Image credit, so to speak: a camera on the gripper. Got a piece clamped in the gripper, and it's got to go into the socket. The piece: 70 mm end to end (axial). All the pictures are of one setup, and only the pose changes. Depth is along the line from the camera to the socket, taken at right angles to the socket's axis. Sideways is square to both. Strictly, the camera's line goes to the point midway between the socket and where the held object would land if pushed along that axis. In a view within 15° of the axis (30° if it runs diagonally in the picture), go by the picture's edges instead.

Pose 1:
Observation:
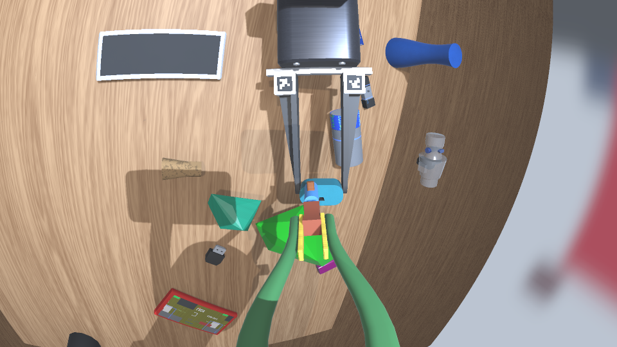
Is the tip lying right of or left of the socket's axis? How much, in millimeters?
9 mm left
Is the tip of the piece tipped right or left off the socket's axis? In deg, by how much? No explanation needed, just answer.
2° left
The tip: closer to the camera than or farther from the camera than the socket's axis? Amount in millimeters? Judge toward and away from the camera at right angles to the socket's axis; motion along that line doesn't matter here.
18 mm closer
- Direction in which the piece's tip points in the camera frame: [0.00, -0.31, 0.95]

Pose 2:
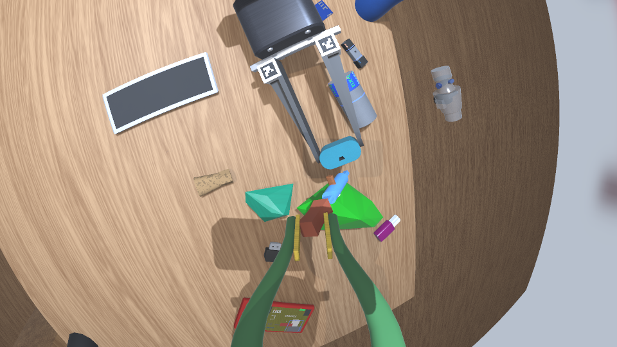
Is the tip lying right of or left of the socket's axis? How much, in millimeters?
3 mm right
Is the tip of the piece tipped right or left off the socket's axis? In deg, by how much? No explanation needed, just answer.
20° right
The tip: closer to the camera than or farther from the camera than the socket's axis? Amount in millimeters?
2 mm farther
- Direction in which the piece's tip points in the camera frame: [0.41, -0.44, 0.79]

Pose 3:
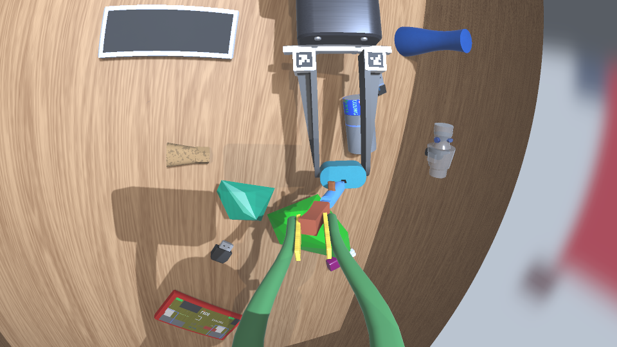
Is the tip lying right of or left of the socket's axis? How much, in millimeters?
1 mm left
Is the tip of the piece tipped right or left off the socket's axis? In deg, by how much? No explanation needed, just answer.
21° right
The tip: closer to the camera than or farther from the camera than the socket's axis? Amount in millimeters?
1 mm closer
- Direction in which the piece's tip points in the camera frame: [0.37, -0.31, 0.87]

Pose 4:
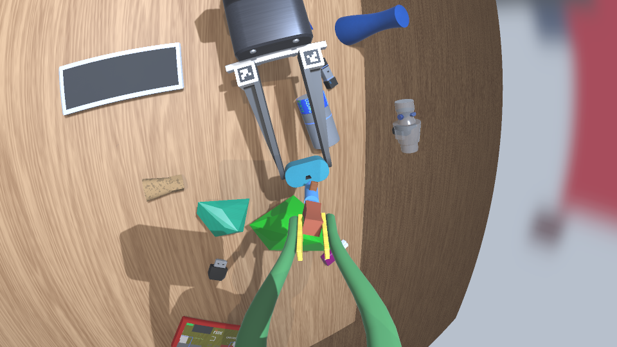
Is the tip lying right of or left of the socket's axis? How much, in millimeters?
1 mm right
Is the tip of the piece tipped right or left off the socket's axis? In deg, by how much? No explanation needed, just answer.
7° right
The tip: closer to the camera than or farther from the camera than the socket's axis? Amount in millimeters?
1 mm farther
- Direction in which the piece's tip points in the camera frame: [0.00, -0.31, 0.95]

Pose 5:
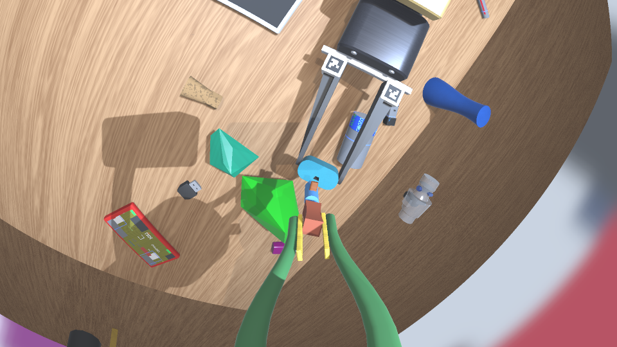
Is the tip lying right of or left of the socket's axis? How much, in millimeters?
3 mm left
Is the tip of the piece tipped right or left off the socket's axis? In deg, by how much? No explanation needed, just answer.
6° left
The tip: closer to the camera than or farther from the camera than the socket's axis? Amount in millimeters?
3 mm closer
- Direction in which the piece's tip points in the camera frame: [0.00, -0.31, 0.95]

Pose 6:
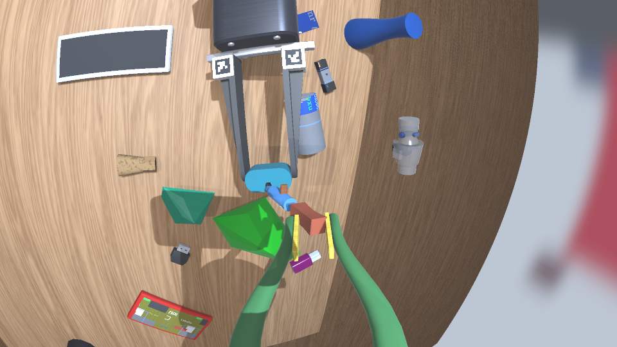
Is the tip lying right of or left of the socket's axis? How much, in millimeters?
1 mm right
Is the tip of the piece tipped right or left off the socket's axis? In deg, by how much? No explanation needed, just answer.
27° left
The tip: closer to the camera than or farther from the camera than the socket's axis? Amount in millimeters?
1 mm farther
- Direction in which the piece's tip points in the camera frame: [-0.51, -0.25, 0.82]

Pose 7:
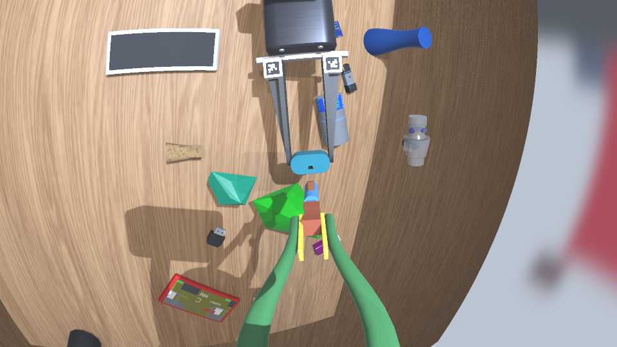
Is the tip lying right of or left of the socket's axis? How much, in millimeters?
0 mm
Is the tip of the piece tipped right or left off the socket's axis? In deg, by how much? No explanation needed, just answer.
0°
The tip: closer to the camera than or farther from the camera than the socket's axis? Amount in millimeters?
0 mm
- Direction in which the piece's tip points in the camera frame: [0.00, -0.31, 0.95]

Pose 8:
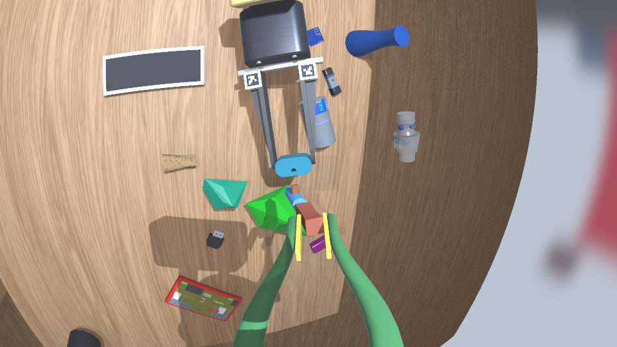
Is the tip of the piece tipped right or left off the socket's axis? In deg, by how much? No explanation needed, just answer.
15° left
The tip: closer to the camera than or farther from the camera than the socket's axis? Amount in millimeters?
3 mm closer
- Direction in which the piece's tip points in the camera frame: [-0.27, -0.24, 0.93]
